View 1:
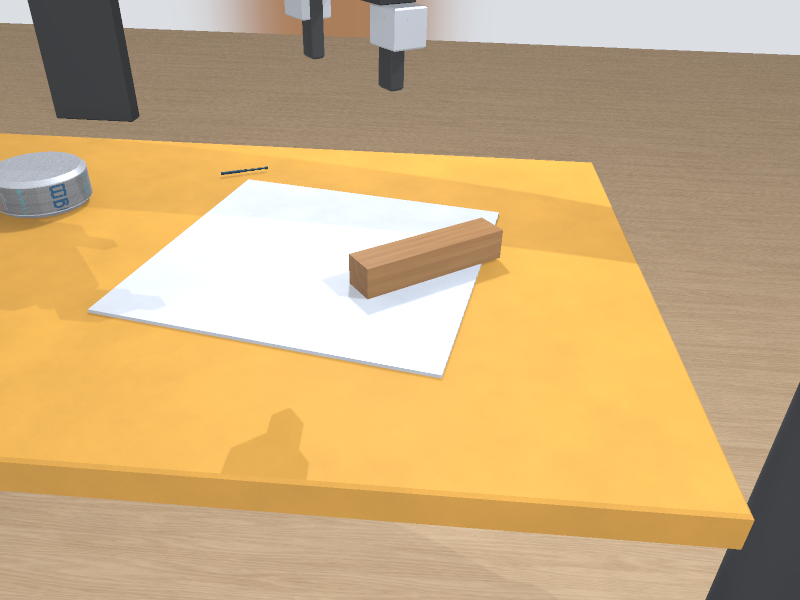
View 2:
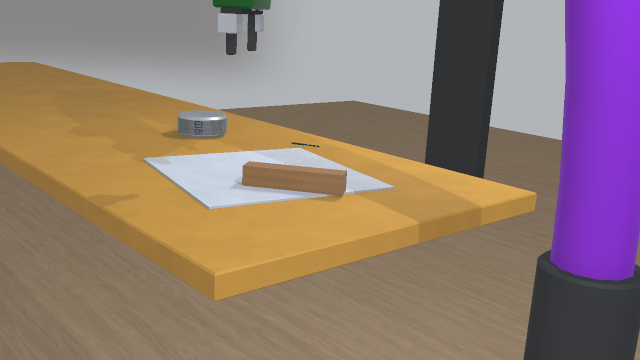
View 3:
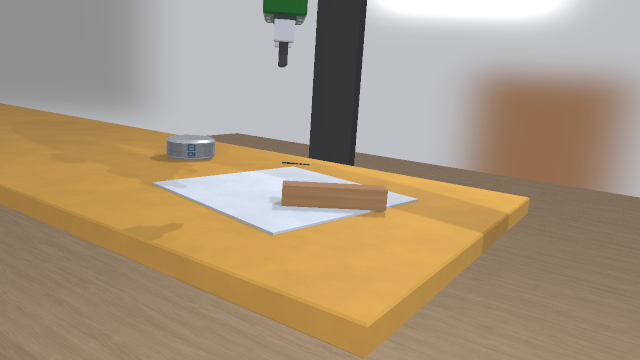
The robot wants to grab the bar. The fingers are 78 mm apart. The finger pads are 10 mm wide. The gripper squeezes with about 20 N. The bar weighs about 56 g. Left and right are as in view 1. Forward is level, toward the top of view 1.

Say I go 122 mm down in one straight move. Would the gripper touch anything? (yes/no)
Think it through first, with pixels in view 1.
Path of the gripper's tip: (349, 71) to (352, 245)
Height above the table: 166 mm to 44 mm
Nothing is in the way.
Answer: no
